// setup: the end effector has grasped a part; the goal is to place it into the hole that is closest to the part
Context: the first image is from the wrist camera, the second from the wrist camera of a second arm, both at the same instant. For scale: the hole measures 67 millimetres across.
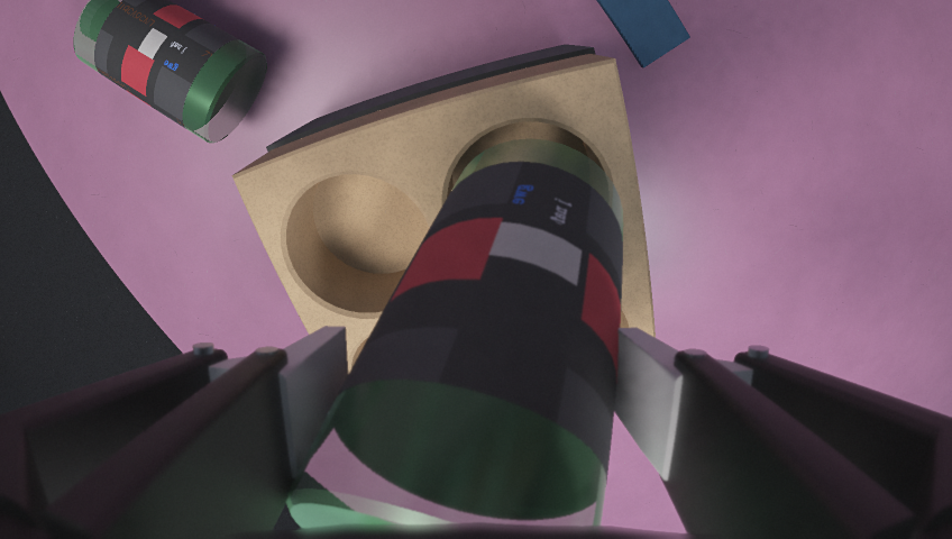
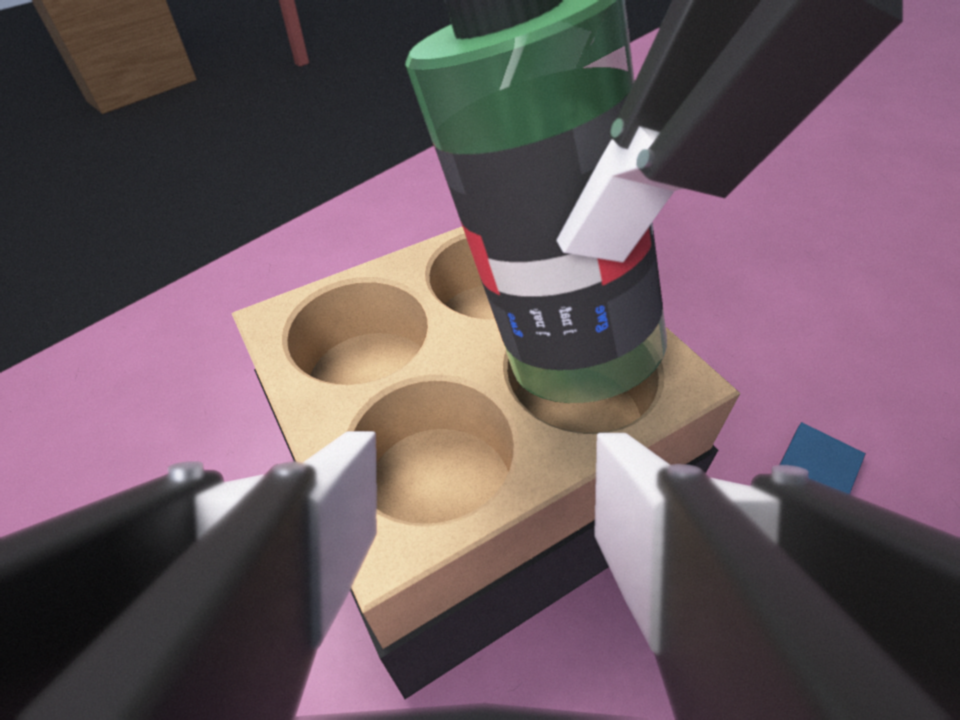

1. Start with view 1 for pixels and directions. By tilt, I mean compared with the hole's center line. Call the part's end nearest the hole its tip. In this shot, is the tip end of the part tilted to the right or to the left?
It's tilted to the right.
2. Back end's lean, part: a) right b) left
b
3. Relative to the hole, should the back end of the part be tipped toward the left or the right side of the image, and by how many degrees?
Toward the right side, 17 degrees
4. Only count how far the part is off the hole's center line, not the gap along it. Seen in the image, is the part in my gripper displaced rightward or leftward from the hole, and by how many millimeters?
Rightward, 2 mm
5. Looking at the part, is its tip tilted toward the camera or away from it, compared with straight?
toward
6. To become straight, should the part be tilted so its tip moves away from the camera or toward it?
It should be tilted so its tip moves away from the camera.
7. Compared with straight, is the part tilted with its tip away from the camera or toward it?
It's tilted with its tip toward the camera.
